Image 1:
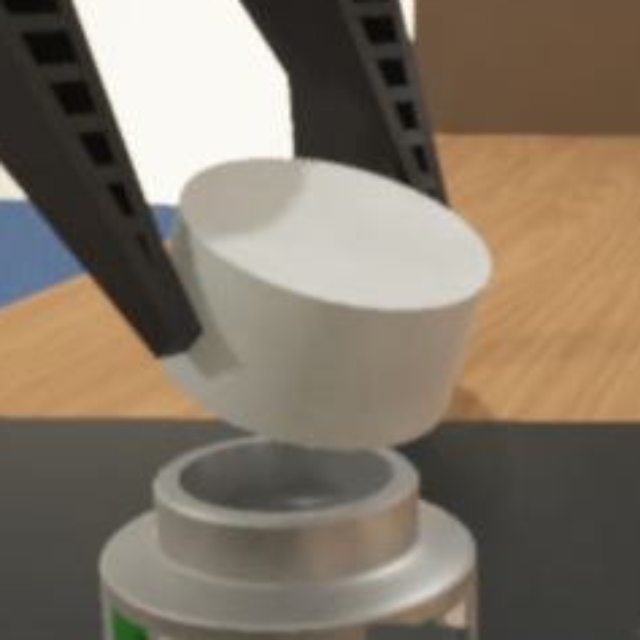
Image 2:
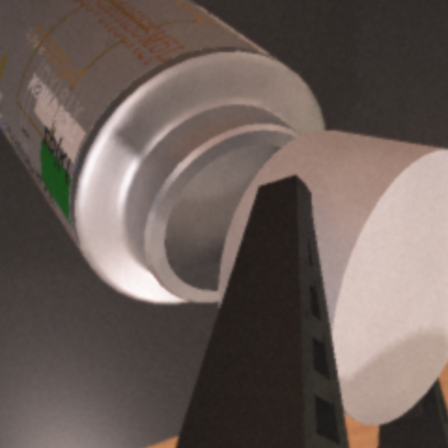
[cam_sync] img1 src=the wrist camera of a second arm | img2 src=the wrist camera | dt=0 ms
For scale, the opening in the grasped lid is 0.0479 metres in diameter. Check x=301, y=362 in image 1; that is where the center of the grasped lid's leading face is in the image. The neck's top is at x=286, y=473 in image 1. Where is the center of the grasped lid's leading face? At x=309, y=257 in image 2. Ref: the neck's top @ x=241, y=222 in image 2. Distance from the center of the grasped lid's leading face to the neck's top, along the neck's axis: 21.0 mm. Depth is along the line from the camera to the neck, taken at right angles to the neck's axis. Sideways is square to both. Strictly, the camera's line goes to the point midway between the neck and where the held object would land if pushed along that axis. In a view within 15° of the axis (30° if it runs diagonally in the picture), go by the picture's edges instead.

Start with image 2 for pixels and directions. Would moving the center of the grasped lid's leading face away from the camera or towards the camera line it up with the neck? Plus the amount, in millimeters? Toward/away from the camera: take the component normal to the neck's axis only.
away, 0.4 mm
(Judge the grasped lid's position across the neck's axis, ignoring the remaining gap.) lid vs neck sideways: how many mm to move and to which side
4.9 mm, left
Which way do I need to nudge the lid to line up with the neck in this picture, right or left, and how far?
Left, 4.9 mm
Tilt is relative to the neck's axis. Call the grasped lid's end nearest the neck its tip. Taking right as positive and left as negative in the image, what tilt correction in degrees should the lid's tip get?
21°
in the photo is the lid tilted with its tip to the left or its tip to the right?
left
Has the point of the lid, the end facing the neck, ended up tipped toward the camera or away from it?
Away from it
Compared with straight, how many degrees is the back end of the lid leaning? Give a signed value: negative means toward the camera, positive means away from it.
-2°
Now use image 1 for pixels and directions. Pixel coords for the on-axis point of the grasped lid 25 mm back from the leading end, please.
x=335, y=230
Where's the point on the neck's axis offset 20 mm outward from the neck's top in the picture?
x=282, y=362
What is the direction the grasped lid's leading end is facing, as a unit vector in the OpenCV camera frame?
[-0.23, 0.84, 0.50]
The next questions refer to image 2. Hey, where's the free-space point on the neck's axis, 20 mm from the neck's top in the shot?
x=290, y=272
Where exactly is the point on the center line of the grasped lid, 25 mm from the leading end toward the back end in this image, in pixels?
x=416, y=292
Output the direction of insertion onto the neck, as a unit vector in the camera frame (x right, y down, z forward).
[-0.54, -0.59, 0.60]
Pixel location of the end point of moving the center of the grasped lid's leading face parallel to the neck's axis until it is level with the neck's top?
x=256, y=205
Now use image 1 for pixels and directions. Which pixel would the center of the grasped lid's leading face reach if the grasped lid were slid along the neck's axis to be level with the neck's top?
x=305, y=480
